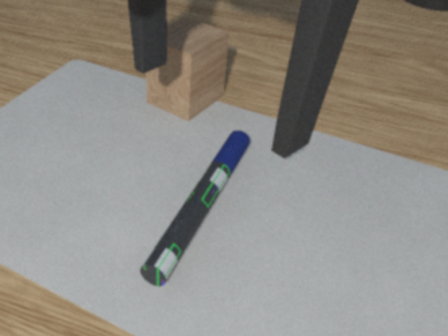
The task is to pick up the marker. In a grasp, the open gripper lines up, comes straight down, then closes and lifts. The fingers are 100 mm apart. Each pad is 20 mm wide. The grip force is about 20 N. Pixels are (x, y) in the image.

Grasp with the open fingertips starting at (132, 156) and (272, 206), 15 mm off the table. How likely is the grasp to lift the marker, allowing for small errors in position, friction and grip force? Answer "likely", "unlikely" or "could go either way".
unlikely
